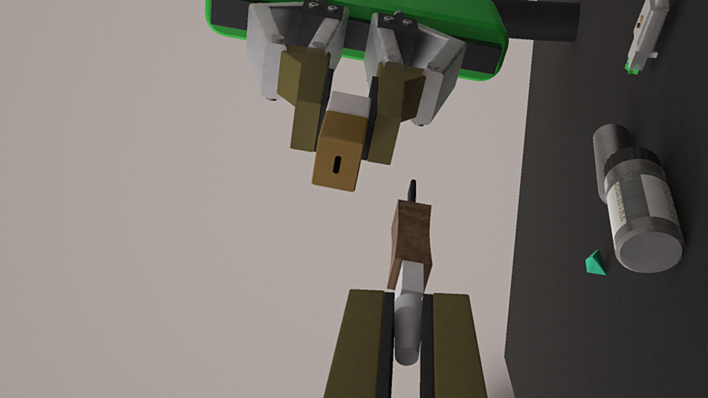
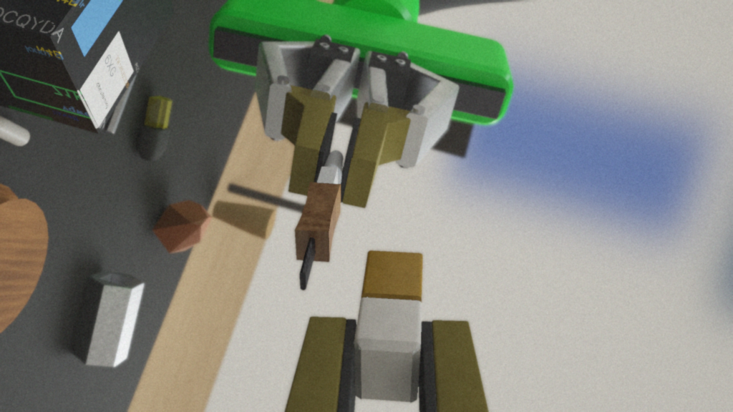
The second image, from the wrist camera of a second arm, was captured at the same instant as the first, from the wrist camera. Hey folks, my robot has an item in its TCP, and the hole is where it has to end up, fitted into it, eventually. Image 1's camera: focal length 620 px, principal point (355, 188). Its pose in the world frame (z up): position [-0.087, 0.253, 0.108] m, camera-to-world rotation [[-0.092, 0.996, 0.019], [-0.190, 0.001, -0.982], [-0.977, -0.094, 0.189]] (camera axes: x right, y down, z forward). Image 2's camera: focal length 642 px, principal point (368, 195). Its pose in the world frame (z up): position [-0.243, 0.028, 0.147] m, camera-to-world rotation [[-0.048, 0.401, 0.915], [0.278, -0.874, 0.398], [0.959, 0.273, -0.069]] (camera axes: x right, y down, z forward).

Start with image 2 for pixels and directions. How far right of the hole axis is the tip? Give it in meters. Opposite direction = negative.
-0.0224

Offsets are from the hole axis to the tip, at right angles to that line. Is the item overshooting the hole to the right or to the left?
left

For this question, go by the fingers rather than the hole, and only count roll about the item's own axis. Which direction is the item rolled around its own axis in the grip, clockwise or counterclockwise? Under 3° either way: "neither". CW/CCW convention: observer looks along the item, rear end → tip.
Clockwise

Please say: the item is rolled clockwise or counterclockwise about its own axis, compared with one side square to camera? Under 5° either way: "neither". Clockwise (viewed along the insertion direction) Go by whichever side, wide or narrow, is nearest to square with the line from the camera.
Clockwise

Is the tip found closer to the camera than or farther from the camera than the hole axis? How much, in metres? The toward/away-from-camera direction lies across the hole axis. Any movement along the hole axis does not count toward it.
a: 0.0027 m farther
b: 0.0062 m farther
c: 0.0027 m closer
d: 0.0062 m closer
b
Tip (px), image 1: (411, 187)
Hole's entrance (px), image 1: (337, 164)
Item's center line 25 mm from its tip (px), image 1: (410, 240)
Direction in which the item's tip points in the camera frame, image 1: [0.09, -0.56, 0.82]
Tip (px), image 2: (302, 281)
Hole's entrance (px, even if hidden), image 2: (394, 279)
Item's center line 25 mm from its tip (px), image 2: (318, 224)
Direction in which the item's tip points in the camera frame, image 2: [-0.09, 0.54, -0.84]
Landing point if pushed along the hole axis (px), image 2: (302, 282)
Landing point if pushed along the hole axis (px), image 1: (411, 187)
